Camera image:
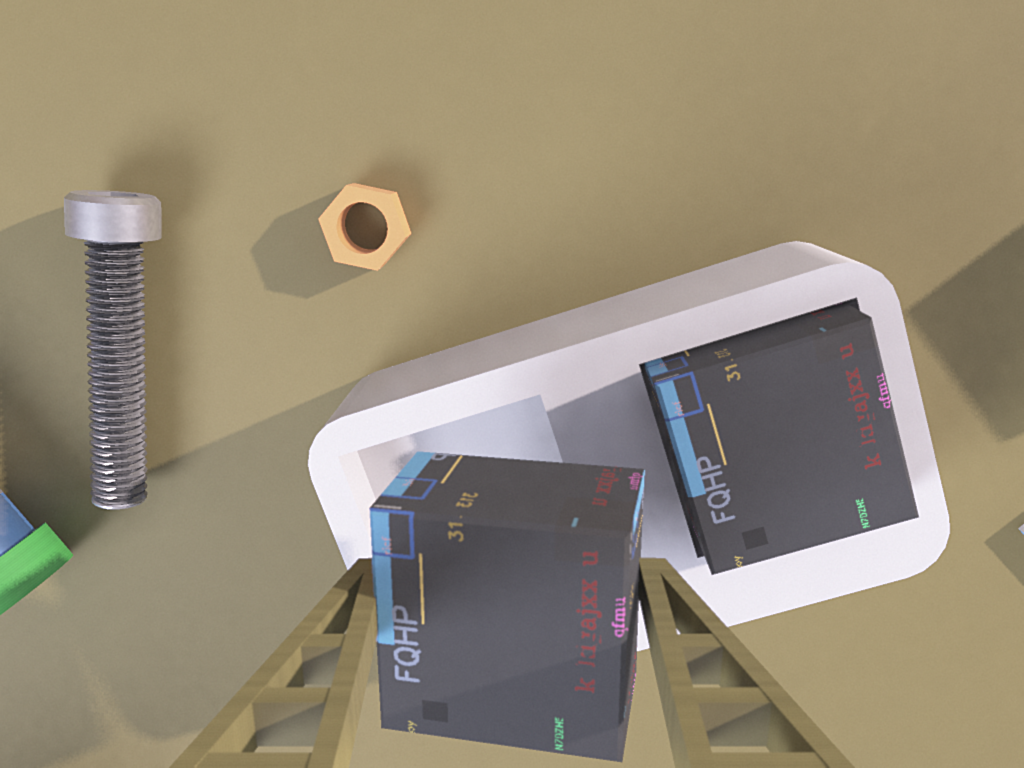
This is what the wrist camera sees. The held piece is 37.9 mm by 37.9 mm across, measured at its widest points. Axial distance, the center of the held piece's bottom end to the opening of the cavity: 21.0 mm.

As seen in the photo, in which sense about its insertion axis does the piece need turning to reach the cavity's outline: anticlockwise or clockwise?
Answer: anticlockwise

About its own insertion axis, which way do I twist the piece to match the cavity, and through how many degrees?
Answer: Counterclockwise, through 18 degrees.

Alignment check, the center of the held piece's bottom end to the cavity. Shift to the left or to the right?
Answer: left

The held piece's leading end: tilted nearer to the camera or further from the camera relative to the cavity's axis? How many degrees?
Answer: 4° nearer

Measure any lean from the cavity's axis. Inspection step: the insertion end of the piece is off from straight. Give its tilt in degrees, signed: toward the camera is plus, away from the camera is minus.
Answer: 4°

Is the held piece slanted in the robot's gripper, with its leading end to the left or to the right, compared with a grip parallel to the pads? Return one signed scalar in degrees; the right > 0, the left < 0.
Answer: 12

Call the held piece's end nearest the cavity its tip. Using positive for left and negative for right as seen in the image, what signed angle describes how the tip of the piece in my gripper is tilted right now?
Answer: -10°

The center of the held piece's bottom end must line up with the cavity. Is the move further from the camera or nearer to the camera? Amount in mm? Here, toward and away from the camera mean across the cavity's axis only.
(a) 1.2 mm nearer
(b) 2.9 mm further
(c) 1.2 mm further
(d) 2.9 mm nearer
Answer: b

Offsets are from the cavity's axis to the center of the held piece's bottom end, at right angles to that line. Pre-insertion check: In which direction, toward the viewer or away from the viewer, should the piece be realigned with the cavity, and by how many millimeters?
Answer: Away from the viewer, 2.9 mm
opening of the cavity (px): [472, 521]
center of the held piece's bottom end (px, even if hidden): [528, 561]
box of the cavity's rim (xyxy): [337, 394, 603, 639]
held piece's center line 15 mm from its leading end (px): [509, 606]
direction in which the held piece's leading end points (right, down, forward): [0.21, -0.29, 0.93]
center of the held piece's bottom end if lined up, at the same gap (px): [463, 569]
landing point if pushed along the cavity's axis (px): [530, 514]
